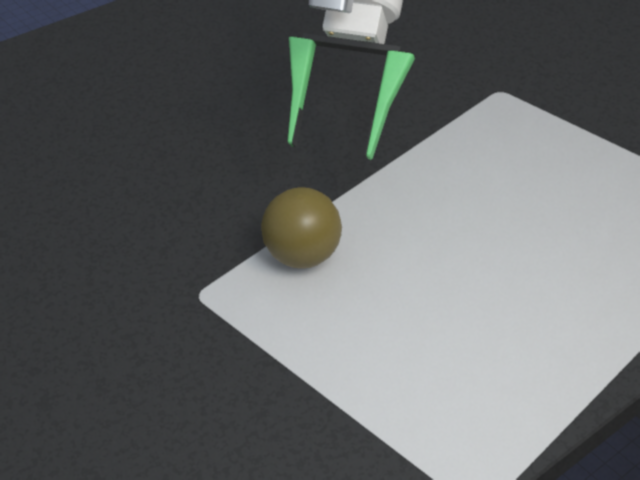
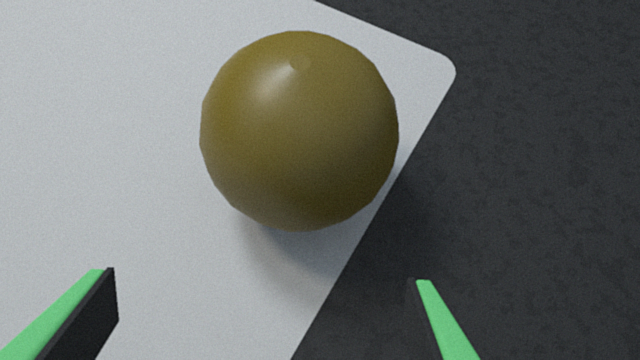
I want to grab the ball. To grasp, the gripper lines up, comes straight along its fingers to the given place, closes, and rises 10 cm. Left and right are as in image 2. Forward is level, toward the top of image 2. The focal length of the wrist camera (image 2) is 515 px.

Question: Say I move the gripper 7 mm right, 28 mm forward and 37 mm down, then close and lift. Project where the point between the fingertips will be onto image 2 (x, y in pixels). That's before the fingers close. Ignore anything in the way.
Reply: [296, 251]

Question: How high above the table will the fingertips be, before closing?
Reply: 30 mm

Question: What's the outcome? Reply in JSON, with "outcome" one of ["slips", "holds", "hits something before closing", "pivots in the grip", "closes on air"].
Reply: {"outcome": "closes on air"}

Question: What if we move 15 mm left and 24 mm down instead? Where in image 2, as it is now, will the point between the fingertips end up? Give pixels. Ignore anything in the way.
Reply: [211, 326]

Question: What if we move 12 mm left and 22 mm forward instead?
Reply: [219, 214]
